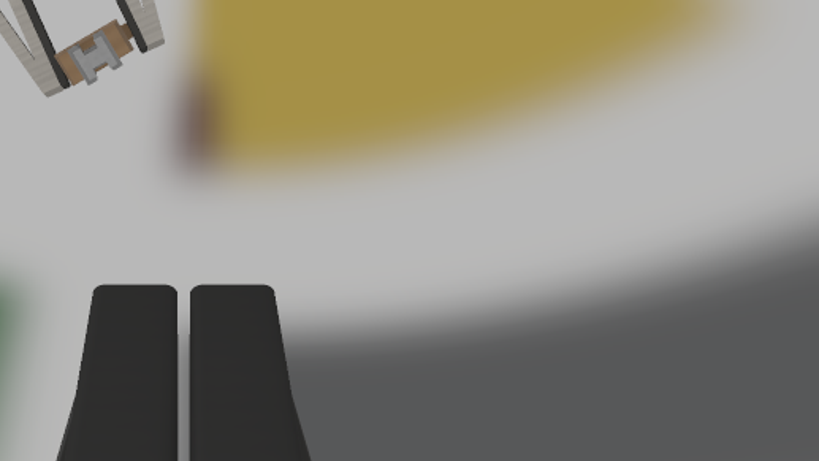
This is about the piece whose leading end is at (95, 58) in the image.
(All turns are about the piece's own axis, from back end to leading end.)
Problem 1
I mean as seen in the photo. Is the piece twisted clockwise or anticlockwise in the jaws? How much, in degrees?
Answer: Anticlockwise, 5.9°
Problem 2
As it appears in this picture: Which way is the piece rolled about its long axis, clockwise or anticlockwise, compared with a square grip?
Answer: Anticlockwise
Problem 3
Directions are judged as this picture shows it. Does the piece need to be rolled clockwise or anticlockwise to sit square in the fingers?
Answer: Clockwise
